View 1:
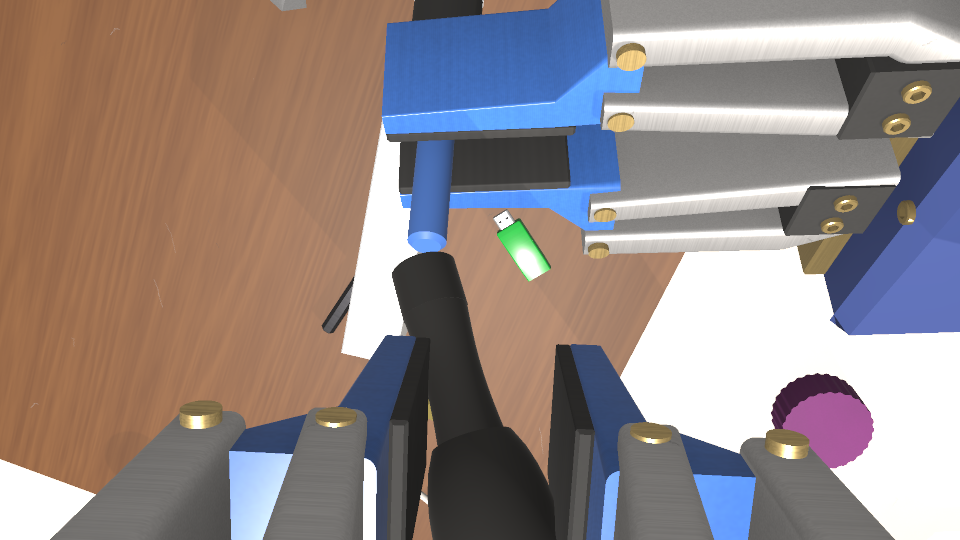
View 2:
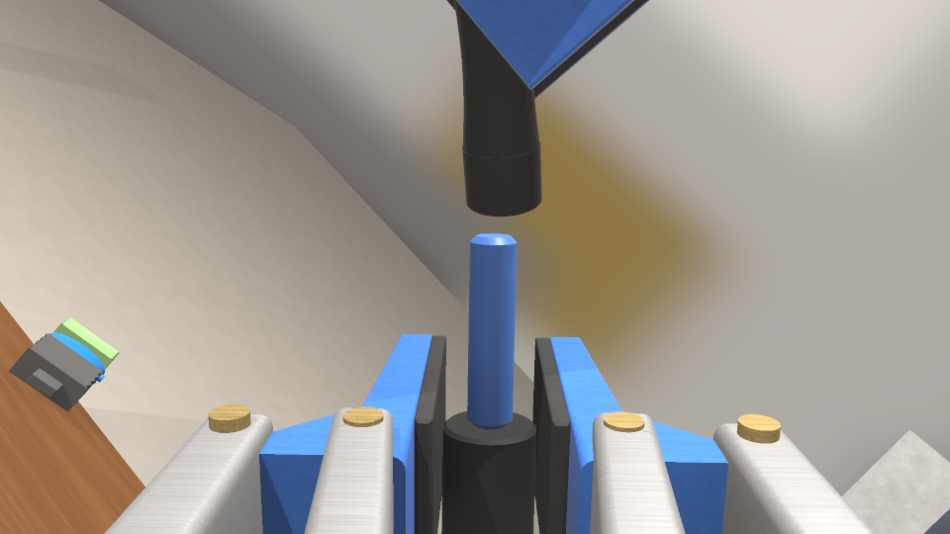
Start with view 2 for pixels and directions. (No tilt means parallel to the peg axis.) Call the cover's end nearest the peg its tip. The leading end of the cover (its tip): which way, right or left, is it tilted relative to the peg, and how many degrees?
Right, 4°

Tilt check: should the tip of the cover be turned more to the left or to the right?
left

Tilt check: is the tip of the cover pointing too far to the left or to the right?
right

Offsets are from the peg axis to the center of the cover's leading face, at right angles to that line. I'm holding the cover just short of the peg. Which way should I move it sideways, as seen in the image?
Left.

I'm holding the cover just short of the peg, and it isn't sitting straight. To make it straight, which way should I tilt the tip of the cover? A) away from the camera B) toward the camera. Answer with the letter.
B
